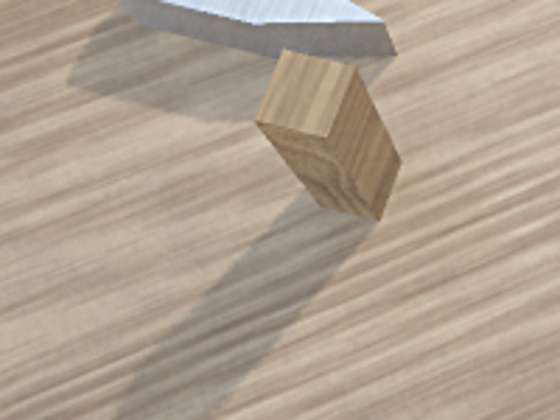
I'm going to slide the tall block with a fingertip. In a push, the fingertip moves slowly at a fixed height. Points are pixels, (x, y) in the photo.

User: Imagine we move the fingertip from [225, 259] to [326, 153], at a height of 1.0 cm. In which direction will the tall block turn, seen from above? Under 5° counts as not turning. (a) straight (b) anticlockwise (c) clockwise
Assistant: c
